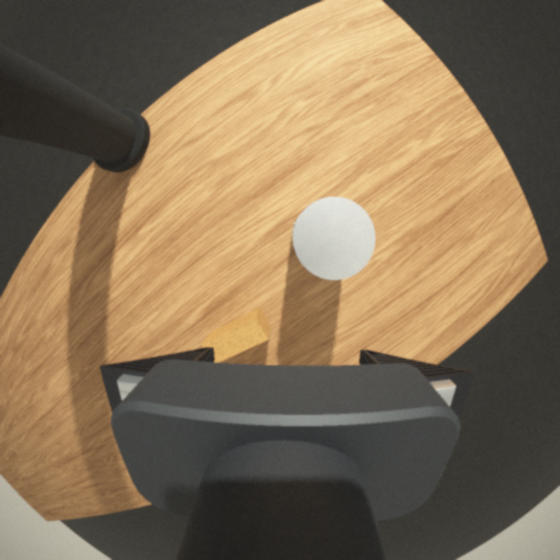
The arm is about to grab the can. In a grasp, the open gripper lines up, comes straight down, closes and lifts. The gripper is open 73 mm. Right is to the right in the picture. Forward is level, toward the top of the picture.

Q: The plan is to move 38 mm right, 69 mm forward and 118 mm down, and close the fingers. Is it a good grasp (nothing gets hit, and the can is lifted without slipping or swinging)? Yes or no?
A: Yes
